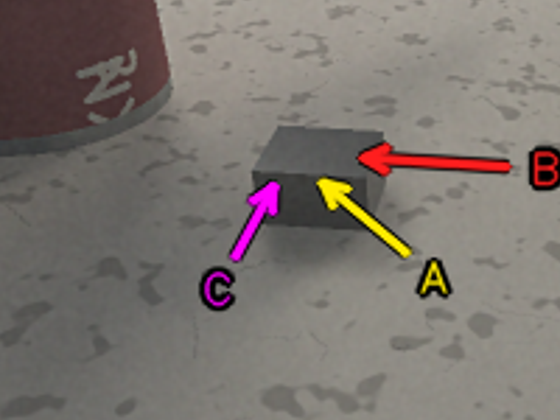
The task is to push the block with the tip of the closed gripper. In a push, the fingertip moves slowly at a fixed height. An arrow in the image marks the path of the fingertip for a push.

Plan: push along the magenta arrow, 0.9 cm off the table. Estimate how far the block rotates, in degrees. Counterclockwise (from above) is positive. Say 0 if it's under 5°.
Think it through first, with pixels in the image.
The push goes from (235, 256) to (273, 186).
In the image, it goes mostly up.
The center of mass is at (323, 176). Projected to the push's height, it's at (322, 171).
The push's line passes left of the center of mass.
Pushing up, left of the center of mass, turns it clockwise.
Answer: -19
